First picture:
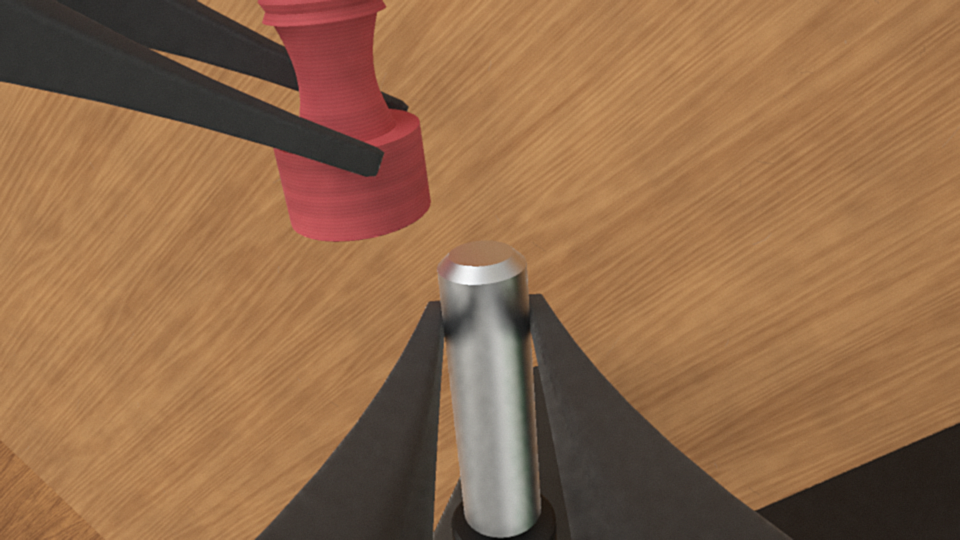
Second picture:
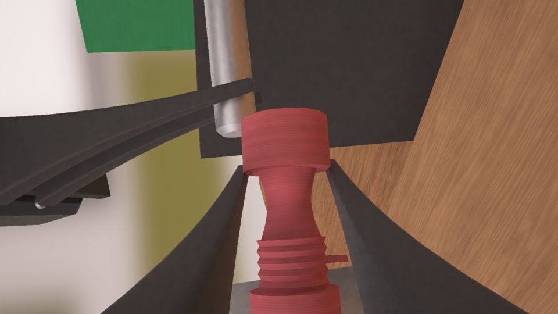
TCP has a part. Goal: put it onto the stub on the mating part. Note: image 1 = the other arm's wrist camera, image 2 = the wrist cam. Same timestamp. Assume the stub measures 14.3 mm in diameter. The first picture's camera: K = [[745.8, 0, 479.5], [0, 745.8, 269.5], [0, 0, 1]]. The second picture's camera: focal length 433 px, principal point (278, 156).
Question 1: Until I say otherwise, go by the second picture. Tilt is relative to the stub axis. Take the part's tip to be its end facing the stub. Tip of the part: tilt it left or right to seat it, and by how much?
Left by 3°
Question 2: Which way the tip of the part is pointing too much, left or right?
It points too much to the right.
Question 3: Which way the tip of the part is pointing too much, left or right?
It points too much to the right.
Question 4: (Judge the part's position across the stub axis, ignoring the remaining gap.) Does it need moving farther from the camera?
Yes.
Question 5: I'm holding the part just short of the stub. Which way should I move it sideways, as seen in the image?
Left.
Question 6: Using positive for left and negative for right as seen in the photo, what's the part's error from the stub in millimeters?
-15.0 mm
